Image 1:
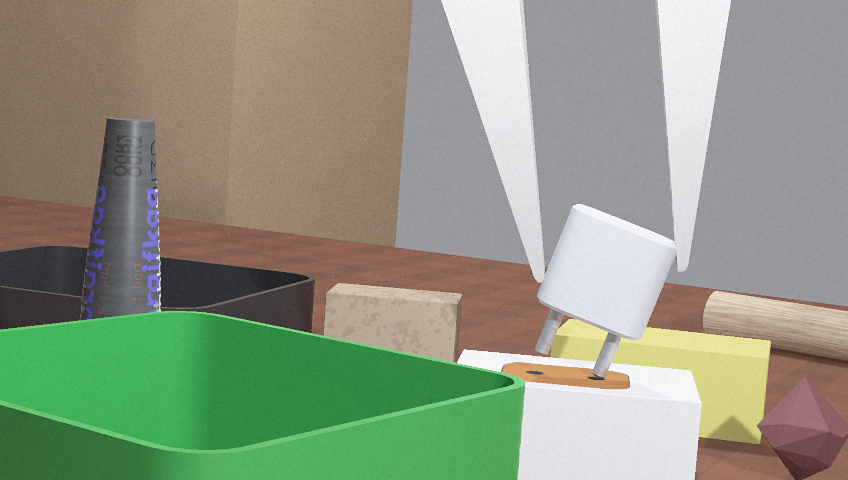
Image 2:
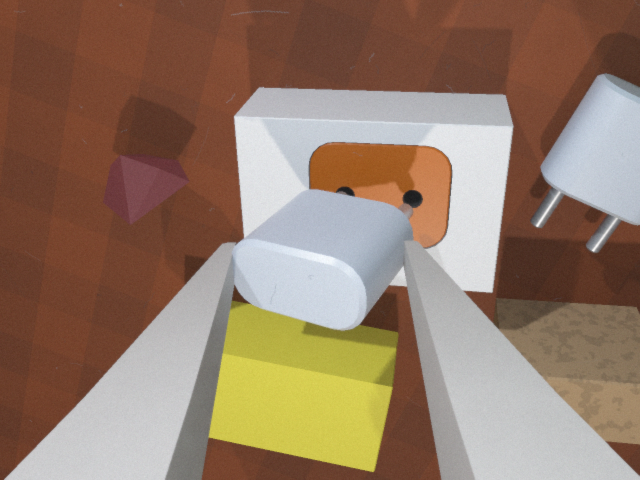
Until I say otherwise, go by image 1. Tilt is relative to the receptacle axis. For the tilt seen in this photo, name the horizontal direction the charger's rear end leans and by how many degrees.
Right, 17°

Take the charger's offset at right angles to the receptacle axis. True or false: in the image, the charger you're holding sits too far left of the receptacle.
False

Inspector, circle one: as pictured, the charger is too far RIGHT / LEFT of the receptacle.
Right
